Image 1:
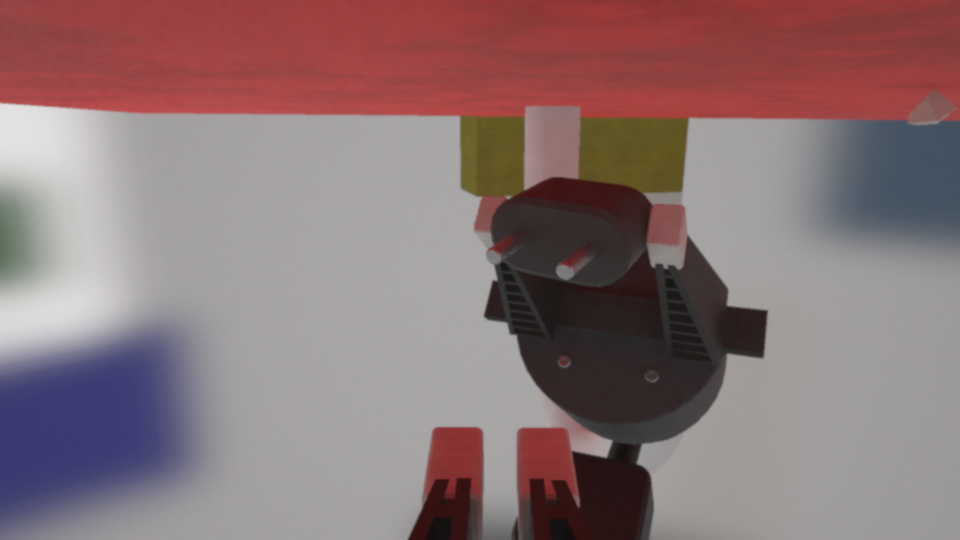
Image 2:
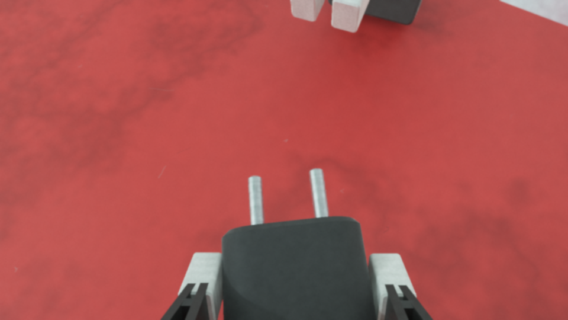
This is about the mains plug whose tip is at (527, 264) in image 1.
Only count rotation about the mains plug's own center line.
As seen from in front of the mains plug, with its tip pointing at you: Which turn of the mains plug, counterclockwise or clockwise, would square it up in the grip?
Counterclockwise
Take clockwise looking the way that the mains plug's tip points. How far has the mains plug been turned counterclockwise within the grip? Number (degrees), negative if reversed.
4
